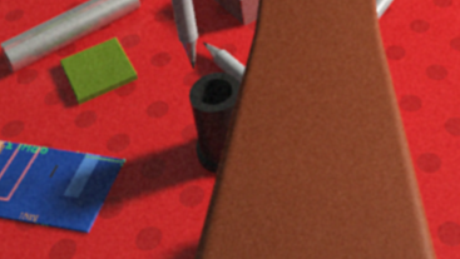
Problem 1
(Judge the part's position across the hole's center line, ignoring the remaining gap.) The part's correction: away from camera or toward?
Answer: Toward the camera.

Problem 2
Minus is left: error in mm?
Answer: -7 mm

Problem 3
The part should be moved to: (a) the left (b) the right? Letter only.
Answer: b

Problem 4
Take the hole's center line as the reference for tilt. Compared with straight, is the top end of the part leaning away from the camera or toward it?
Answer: Away

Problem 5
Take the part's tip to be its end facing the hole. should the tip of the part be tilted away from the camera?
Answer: yes
